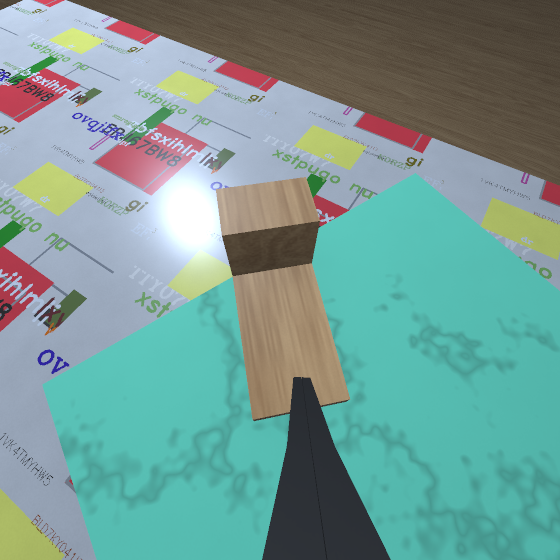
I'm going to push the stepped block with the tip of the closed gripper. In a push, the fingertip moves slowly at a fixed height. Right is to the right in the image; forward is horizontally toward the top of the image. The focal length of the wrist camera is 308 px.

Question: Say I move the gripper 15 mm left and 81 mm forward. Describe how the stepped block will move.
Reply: It slides along with almost no turn.

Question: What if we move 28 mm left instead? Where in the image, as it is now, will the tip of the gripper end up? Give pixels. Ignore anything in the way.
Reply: [236, 381]

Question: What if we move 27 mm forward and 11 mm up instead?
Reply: [301, 314]
